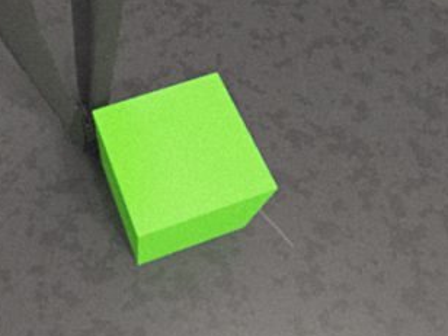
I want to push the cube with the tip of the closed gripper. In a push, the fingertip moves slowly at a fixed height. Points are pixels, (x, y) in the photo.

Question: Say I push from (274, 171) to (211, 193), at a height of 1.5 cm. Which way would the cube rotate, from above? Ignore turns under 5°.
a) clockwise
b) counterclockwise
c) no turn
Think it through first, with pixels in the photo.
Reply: In the photo, it goes mostly left.
The center of mass is at (175, 174). Projected to the push's height, it's at (173, 183).
The push's line passes below the center of mass.
Pushing left, below the center of mass, turns it clockwise.
Answer: a
